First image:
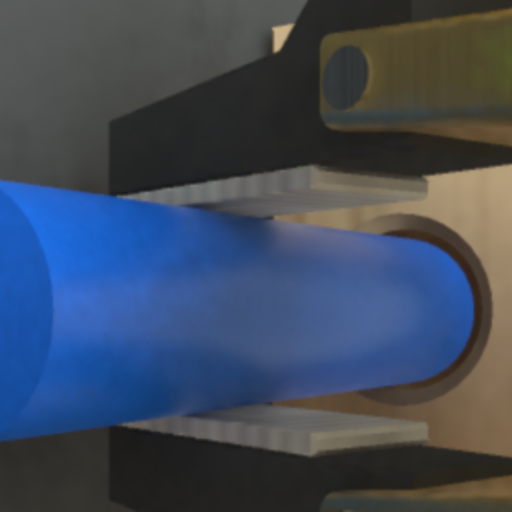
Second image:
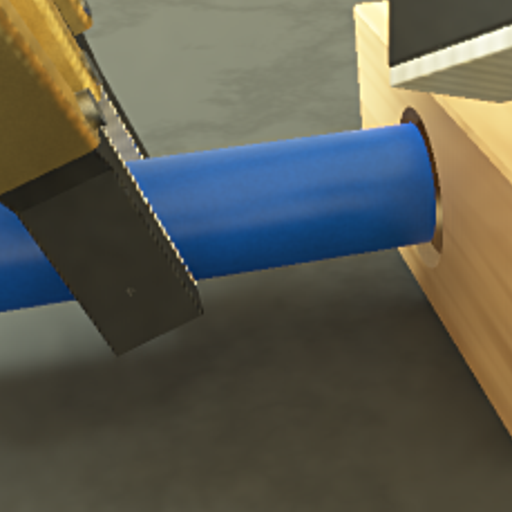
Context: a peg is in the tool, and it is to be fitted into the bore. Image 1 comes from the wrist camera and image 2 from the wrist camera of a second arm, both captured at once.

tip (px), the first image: (403, 310)
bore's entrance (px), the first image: (397, 309)
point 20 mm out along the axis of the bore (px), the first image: (329, 309)
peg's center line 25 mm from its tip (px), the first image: (316, 310)
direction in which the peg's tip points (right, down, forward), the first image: [0.58, 0.00, 0.81]
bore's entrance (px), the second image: (419, 188)
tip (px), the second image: (418, 183)
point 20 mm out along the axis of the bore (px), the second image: (295, 207)
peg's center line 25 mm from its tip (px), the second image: (262, 206)
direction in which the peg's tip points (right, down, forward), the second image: [0.95, -0.17, 0.24]
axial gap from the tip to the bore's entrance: 0.0 cm
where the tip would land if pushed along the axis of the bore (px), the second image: (419, 183)
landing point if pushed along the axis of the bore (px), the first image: (403, 310)

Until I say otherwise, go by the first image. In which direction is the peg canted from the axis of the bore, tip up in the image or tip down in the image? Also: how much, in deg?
0°

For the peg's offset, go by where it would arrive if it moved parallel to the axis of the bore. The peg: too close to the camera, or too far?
Too close

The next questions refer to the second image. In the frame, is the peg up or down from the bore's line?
It's up from the line in the frame.

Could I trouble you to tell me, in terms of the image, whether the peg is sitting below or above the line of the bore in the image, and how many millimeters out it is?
Above, 1 mm
